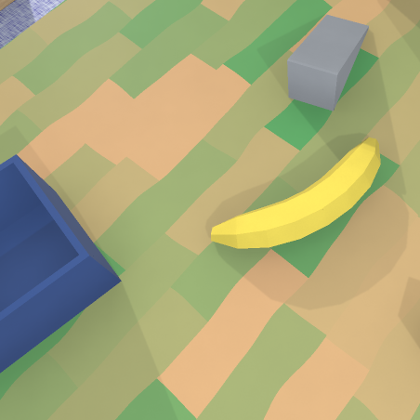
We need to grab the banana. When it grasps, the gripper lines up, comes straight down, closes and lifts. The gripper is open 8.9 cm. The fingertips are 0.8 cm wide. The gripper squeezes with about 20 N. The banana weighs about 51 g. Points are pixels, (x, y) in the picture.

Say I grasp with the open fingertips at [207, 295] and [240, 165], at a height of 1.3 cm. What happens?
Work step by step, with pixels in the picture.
Way in: clear.
The fingers overlap it by 0.4 cm from their tips.
They meet a corner or a slope.
That's too steep for friction to hold.
Answer: It slips out of the fingers as they lift.
